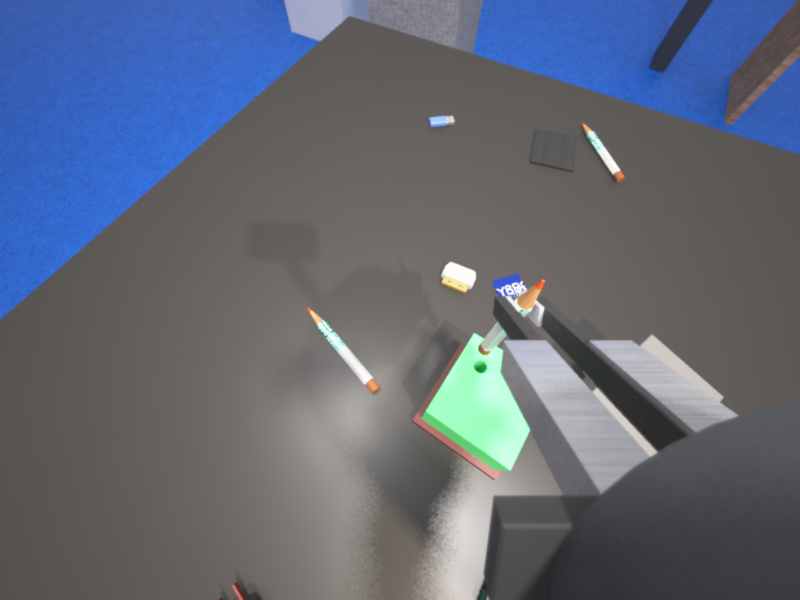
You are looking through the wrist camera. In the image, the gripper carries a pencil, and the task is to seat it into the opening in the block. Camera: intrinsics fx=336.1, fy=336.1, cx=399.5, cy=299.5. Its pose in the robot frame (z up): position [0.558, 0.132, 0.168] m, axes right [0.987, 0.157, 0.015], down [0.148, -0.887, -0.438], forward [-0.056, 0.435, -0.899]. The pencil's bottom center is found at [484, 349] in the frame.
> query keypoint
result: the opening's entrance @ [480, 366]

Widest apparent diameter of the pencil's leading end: 11 px
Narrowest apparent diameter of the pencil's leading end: 10 px
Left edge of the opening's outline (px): [474, 366]
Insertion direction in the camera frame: [-0.01, 0.44, 0.90]
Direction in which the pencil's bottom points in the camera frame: [0.00, 0.40, 0.92]
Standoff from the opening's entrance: 29 mm
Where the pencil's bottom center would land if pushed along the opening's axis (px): [475, 360]
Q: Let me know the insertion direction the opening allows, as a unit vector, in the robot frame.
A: [0.00, 0.00, -1.00]
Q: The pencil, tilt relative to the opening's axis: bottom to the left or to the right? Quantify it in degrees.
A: Right, 0.8 degrees
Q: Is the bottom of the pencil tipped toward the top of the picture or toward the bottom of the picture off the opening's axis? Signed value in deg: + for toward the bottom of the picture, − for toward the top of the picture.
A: -2.4
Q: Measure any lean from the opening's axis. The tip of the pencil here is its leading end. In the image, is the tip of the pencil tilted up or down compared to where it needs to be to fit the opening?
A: up
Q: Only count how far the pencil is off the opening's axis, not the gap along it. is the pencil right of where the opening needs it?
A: no
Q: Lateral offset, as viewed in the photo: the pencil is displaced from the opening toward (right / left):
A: Left
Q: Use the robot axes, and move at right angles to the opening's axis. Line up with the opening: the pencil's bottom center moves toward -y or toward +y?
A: -y
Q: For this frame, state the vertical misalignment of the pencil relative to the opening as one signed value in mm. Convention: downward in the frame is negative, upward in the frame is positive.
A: +5 mm
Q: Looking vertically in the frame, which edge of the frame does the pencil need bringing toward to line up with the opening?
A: The bottom edge
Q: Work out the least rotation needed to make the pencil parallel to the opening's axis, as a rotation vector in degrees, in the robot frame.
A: [-3, 0, 0]
